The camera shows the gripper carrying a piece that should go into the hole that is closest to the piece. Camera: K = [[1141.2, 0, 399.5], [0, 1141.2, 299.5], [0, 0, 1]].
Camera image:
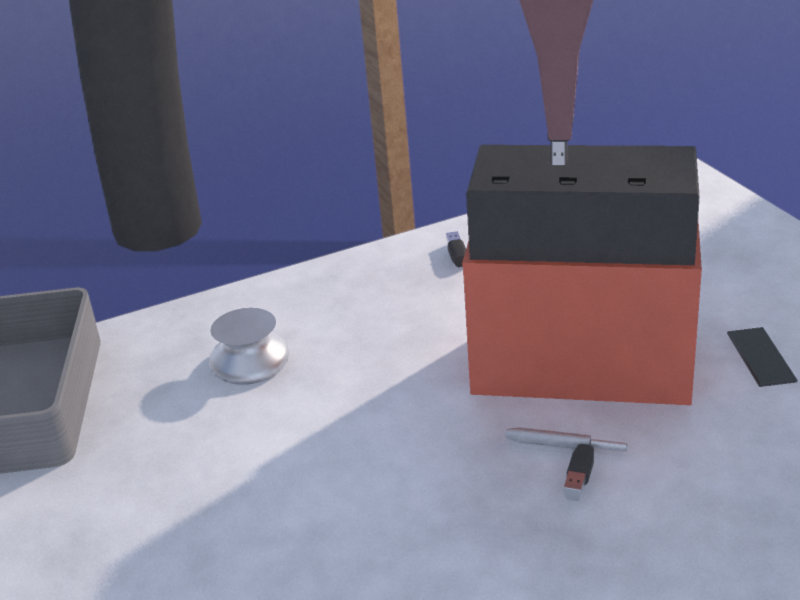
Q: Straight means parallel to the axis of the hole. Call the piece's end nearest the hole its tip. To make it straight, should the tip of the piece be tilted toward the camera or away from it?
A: The tip should be tilted 7° away from the camera.
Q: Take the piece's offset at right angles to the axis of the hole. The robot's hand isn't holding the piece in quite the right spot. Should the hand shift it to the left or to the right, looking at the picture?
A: It should shift it to the right.
